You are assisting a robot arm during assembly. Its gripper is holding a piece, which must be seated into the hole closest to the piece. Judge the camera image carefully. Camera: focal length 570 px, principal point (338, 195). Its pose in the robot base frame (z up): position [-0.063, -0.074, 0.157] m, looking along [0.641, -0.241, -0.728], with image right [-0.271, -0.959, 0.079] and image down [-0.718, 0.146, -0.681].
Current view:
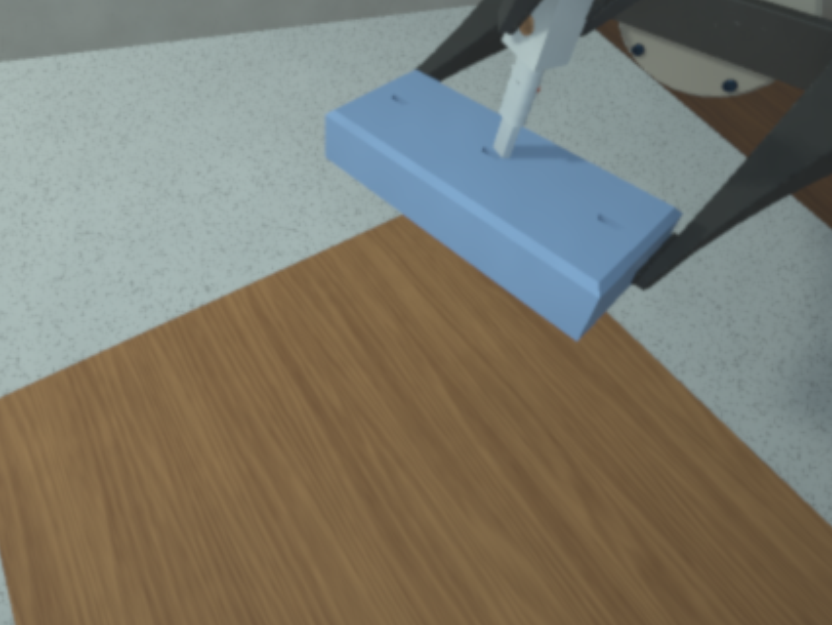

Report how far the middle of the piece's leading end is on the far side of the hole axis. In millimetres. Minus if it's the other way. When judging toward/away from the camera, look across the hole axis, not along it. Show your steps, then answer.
Tip at (500, 151), hole at (491, 153)
Gap along the axis ≈ 0.4 mm
Pushed straight in, it lands at (500, 152)
Its miss has a component of 2.7 px farther from the camera
Scale that way ≈ 2.55 px/mm
Offset = 2.7 / 2.55 = 1.1 mm
Answer: 1.1
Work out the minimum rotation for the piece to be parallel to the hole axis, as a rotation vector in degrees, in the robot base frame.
[0, 6, 0]
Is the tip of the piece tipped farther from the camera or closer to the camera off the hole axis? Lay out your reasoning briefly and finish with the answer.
If it were straight, the piece would be seen about 53° from end-on
It's seen about 49° from end-on
Its tail end leans 53 - 49 = 4° closer to the camera, so its tip points farther from the camera
Answer: Farther
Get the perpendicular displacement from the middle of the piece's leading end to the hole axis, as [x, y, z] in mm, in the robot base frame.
[0.3, 2.2, -0.1]
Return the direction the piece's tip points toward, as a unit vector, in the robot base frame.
[0.01, -0.05, -1.00]
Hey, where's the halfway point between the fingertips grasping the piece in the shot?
(538, 27)
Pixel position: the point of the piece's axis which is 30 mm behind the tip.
(538, 42)
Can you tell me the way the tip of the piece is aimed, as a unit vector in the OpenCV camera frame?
[-0.03, 0.66, 0.75]
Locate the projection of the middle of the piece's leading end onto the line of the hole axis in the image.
(491, 152)
